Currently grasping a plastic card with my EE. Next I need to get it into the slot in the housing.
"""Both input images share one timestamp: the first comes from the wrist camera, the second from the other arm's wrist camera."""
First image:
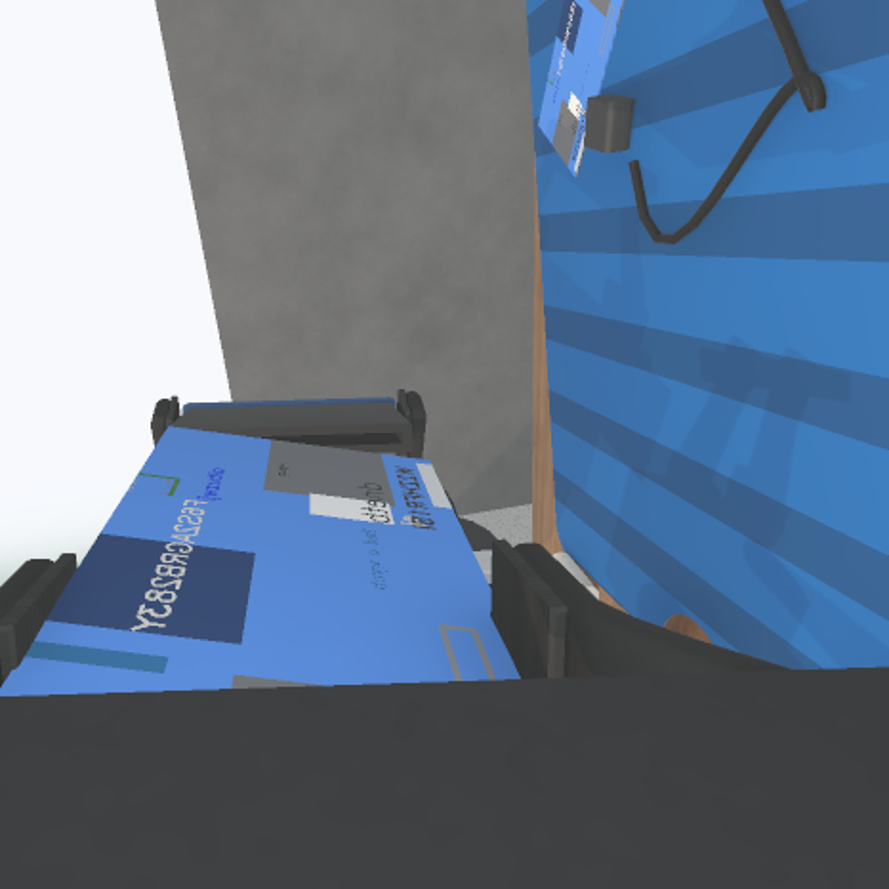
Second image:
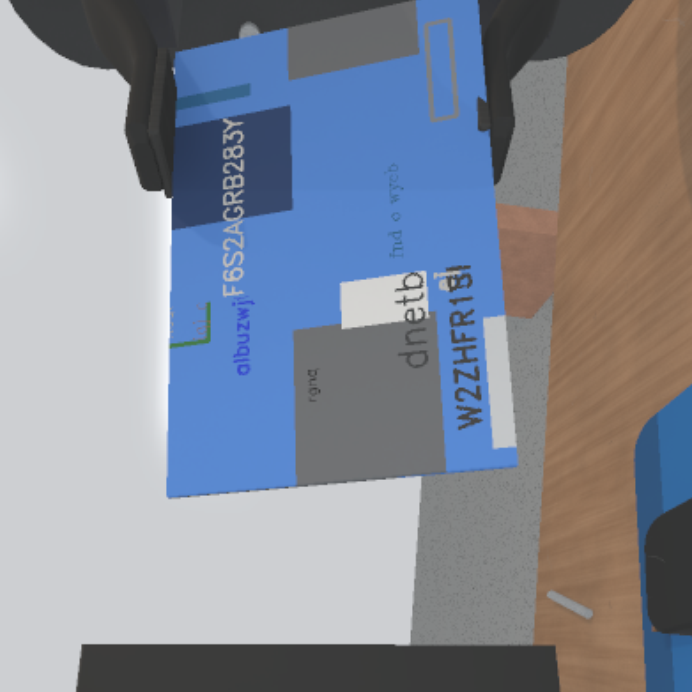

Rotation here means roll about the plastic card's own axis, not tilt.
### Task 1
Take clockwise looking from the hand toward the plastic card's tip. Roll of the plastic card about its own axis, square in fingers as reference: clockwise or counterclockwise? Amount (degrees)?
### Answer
Clockwise, 9.2 degrees

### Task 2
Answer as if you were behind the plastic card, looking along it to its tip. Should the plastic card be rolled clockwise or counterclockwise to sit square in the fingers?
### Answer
Counterclockwise

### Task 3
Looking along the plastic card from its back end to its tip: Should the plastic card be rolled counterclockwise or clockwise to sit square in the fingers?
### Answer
Counterclockwise

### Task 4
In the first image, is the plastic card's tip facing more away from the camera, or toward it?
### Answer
Away
